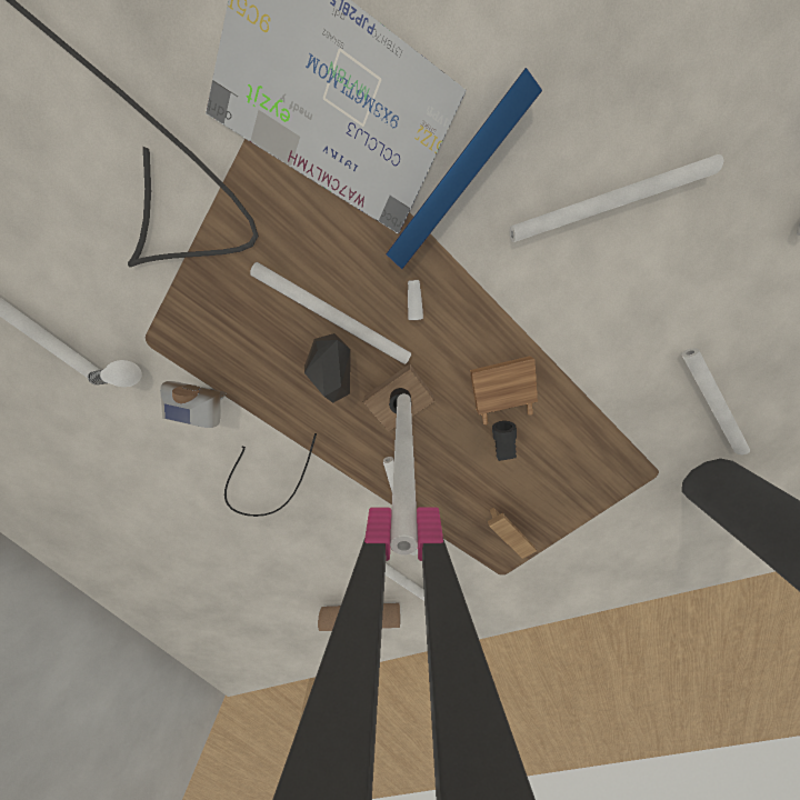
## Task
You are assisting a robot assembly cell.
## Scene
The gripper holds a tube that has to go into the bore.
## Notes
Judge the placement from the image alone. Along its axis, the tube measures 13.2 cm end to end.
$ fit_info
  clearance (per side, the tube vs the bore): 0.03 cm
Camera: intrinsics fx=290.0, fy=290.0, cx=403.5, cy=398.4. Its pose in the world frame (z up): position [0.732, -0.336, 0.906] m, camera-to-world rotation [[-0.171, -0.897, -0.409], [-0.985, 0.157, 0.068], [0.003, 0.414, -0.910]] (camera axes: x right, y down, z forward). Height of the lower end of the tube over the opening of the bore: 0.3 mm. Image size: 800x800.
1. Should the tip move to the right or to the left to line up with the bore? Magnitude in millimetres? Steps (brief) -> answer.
Tip at (404, 400), bore at (400, 404)
Gap along the axis ≈ 0.3 mm
Pushed straight in, it lands at (404, 399)
Its miss has a component of 3.6 px to the right
Scale that way ≈ 1.26 px/mm
Offset = 3.6 / 1.26 = 2.9 mm
=> 2.9 mm left
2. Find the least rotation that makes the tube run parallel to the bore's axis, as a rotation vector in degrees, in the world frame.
[0, 0, 0]
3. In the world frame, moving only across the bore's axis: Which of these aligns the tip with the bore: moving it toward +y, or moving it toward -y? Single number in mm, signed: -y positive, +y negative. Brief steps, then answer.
Move to the right ≈ -2.9 mm, along [-0.18, -0.98, 0.00]
Move further from the camera ≈ 4.2 mm, along [-0.98, 0.18, 0.00]
y: -2.9 × -0.98 + 4.2 × 0.18 = 3.6 mm
=> -3.6
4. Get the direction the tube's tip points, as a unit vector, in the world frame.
[0.00, 0.00, -1.00]
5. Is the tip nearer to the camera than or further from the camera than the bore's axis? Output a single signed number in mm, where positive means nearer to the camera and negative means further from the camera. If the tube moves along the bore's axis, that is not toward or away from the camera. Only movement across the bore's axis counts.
+4.2
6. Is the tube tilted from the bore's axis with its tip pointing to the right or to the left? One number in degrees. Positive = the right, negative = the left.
0
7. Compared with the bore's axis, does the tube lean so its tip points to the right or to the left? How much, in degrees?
0°
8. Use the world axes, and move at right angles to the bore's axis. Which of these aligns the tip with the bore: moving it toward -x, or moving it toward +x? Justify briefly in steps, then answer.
Move to the right ≈ -2.9 mm, along [-0.18, -0.98, 0.00]
Move further from the camera ≈ 4.2 mm, along [-0.98, 0.18, 0.00]
x: -2.9 × -0.18 + 4.2 × -0.98 = -3.6 mm
=> -x
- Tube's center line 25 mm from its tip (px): (404, 414)
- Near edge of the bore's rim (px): (400, 398)
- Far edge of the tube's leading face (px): (403, 406)
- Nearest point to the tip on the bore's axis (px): (400, 404)
